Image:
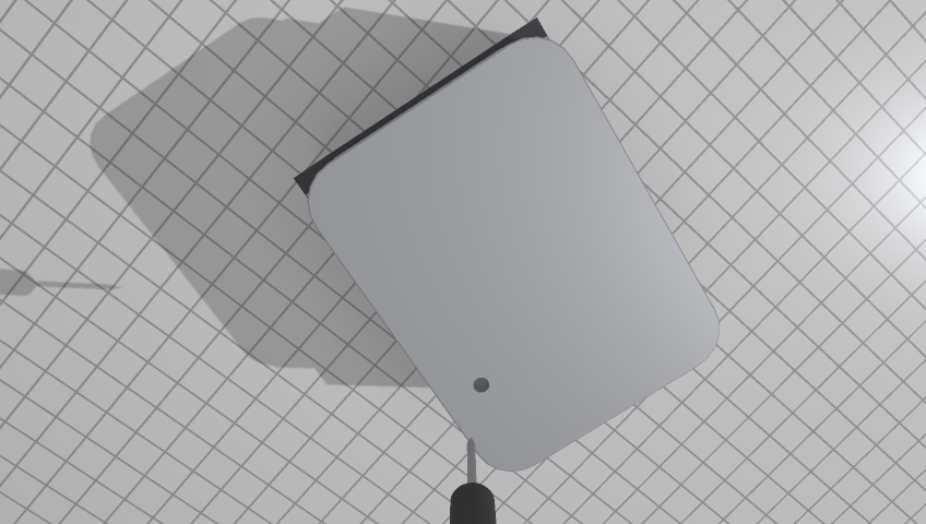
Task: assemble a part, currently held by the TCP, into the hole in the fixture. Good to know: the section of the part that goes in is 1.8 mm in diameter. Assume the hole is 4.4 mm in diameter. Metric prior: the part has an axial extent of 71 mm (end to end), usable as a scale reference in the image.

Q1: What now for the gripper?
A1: Tilt the part's rear end 4° to the right, pivoting on its tip. Shift the part 5 mm to the right and 1 mm away from the viewer. Then push it straight in.
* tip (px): (471, 437)
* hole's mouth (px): (481, 385)
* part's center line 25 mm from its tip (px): (472, 503)
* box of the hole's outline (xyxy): [473, 377, 489, 392]
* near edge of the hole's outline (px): (479, 377)
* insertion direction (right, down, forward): [-0.07, -0.23, 0.97]
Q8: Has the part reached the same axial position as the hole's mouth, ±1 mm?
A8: no
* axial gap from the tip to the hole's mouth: 29 mm
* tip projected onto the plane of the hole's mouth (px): (461, 385)
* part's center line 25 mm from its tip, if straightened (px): (482, 501)
